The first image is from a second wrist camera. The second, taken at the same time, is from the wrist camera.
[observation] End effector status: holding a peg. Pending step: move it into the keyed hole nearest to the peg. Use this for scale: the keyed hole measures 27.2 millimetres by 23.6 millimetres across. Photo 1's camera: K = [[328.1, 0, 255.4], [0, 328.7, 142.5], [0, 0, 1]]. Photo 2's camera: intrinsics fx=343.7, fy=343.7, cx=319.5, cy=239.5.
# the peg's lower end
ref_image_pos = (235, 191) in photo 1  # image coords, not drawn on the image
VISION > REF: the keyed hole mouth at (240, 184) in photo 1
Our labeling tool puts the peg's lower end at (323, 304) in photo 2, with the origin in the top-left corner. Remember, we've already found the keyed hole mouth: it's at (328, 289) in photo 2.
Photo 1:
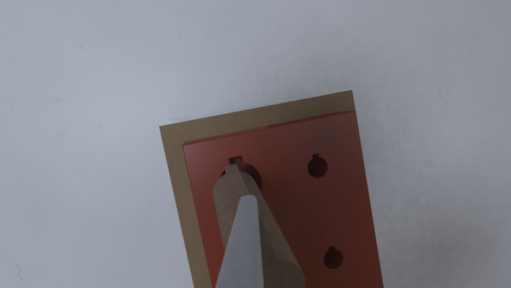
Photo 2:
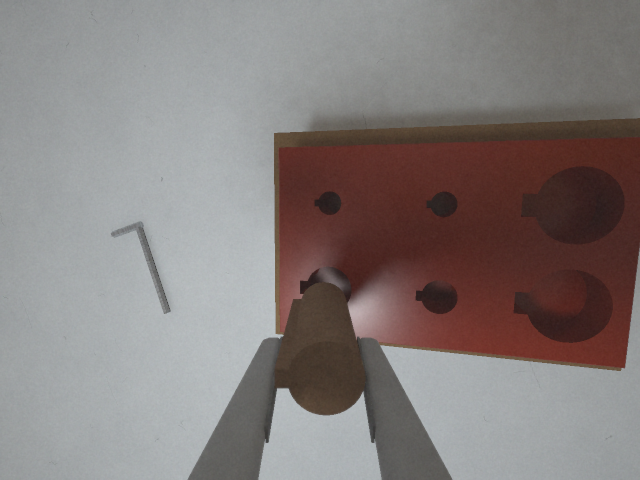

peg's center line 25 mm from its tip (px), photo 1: (244, 217)
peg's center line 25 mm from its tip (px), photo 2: (324, 323)
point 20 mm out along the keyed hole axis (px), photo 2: (319, 300)
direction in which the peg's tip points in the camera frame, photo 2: [0.00, -0.12, 0.99]
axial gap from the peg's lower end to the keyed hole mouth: 12.1 mm
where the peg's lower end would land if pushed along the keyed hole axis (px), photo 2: (329, 297)
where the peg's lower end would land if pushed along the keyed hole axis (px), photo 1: (232, 187)
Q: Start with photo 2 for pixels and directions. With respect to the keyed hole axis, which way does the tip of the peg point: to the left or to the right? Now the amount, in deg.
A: 14° left
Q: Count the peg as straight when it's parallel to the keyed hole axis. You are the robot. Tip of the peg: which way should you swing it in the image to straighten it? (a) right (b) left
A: a
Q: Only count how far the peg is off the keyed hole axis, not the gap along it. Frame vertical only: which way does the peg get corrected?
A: Toward the top
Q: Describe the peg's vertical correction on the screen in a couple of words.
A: Move it up
